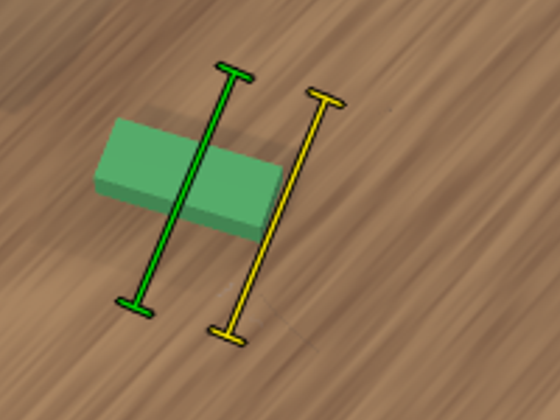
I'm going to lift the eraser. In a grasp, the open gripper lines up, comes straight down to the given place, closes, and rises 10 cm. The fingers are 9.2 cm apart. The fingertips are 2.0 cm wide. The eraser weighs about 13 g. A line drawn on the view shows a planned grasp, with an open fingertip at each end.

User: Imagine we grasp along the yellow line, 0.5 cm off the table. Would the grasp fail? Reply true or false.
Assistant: false
